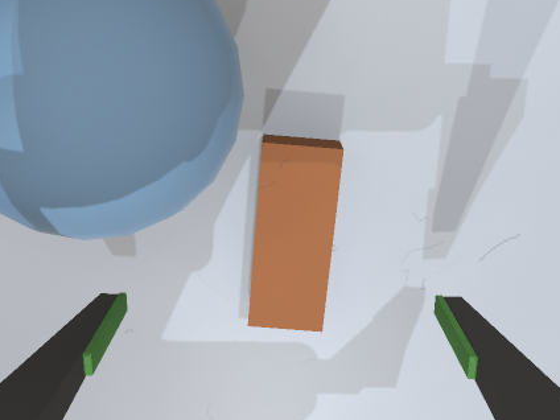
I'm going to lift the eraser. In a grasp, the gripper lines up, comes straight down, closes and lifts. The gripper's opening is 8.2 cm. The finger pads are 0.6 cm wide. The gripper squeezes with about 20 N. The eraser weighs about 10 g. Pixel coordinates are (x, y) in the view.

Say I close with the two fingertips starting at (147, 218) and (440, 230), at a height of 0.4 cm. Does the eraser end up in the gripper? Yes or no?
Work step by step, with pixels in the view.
Way in: clear.
The fingers overlap it by 0.8 cm from their tips.
Width at the pads: 2.0 cm
Once gripped, the pads press on it head-on.
Weight: about 10 g
Center of mass: (293, 234), 0.2 cm horizontally from the middle of where it's gripped
The pads can hold that.
Answer: Yes
